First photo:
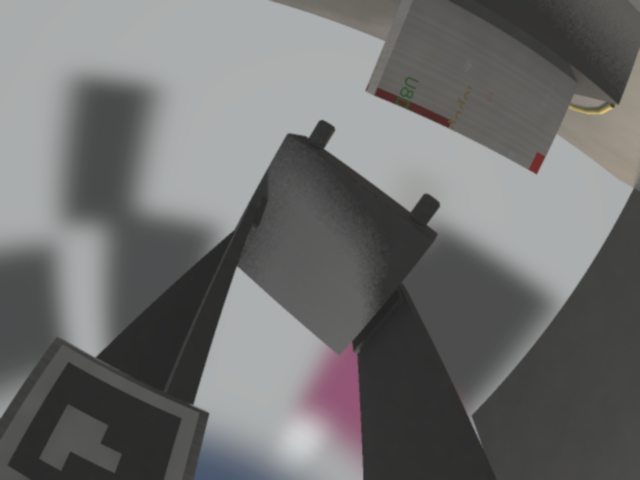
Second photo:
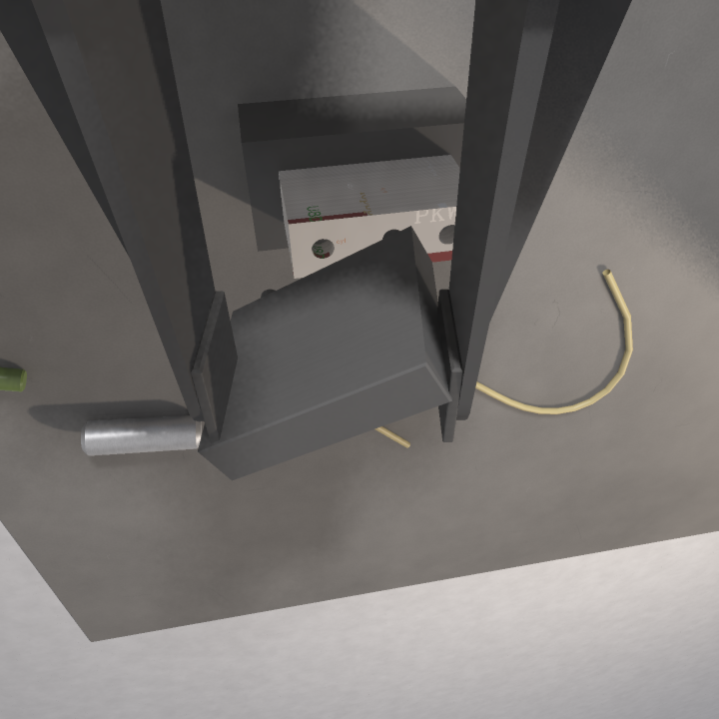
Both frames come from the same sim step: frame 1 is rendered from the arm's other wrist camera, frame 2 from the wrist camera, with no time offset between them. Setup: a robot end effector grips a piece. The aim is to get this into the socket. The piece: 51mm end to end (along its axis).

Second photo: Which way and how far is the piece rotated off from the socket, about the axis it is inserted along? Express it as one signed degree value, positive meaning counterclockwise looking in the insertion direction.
+28.7°

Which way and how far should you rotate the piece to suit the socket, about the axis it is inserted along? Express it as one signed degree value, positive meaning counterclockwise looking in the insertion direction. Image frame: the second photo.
-28.7°

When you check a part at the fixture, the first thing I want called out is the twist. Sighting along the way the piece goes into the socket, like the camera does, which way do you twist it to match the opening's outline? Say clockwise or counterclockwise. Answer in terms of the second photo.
clockwise

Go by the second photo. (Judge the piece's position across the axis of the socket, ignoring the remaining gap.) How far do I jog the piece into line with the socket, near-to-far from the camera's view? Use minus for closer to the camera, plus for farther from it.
+8.2 mm

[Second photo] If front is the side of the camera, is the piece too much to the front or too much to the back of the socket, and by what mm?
Too much to the front, 8.2 mm.

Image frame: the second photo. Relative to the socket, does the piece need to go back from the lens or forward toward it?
Back from the lens, 8.2 mm.

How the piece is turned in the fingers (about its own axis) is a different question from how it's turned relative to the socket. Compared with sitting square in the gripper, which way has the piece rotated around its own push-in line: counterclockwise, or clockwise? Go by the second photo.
It has rotated counterclockwise, by 28.7 degrees.

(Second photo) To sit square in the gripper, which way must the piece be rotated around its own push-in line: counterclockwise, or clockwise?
It must be rotated clockwise, by 28.7 degrees.

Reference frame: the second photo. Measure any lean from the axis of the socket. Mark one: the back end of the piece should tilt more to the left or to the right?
right

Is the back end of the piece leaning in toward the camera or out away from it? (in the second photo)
toward

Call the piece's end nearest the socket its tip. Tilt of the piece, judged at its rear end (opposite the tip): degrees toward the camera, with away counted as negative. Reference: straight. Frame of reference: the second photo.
3.1°

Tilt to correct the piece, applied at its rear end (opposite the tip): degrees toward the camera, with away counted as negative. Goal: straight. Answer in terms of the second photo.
-3.1°

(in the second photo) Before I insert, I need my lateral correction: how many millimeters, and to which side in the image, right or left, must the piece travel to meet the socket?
15.8 mm, right
